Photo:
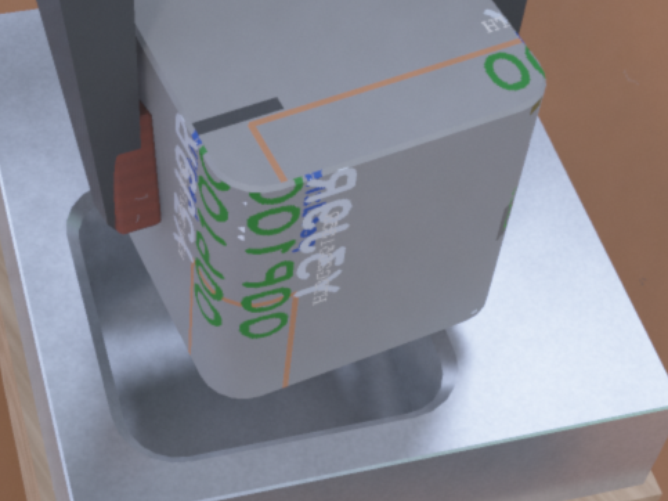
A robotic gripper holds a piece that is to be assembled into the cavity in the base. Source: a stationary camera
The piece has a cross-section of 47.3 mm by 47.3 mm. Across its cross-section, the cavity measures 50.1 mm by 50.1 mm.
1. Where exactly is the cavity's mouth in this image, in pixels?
(257,293)

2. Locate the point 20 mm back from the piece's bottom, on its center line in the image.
(305,159)

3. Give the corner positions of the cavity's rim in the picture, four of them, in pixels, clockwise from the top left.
(69,197), (360,150), (459,396), (136,460)

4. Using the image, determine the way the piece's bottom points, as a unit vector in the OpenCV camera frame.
[-0.03, 0.63, 0.77]

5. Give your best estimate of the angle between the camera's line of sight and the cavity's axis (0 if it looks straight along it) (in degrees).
36

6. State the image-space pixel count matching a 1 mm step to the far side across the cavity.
5.2

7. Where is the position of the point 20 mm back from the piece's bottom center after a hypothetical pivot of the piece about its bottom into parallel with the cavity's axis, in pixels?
(308,158)

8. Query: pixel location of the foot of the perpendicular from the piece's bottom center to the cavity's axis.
(260,264)

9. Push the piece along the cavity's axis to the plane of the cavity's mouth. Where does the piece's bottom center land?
(291,270)

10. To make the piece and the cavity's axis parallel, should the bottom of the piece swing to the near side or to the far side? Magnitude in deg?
1 degree to the near side

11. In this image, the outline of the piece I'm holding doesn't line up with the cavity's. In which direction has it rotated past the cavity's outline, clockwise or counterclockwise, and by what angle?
Counterclockwise, 9°.

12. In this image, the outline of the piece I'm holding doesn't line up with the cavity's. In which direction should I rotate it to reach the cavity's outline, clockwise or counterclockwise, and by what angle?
Clockwise, 9°.

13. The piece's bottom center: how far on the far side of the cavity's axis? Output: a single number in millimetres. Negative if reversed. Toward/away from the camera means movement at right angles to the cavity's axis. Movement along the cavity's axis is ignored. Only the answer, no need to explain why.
5

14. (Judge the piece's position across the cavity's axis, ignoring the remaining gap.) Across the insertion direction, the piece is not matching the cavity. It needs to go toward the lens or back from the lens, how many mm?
Toward the lens, 5 mm.
